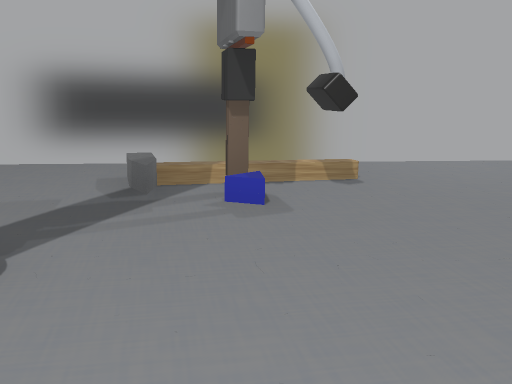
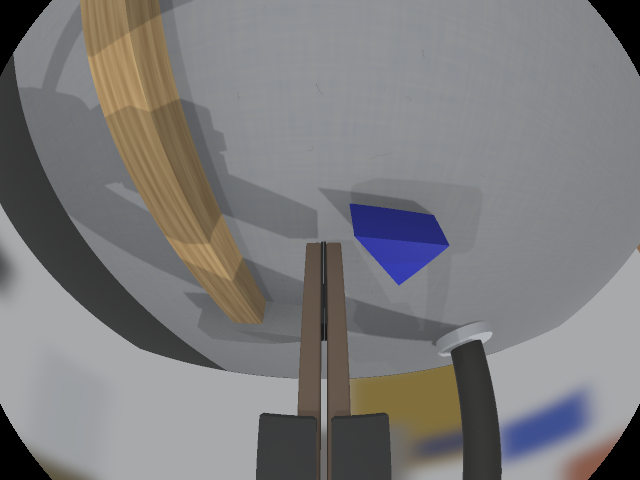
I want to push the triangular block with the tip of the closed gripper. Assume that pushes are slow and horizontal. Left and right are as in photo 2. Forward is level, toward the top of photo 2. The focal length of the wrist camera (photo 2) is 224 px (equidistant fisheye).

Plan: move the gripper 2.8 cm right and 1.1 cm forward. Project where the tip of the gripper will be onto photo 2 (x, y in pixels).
(382, 240)

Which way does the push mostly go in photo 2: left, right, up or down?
right

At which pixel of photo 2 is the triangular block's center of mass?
(398, 241)

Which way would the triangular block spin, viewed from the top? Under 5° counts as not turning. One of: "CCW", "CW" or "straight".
CW

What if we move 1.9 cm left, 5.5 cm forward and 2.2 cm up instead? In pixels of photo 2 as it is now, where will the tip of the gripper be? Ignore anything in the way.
(258, 185)

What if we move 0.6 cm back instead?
(323, 262)
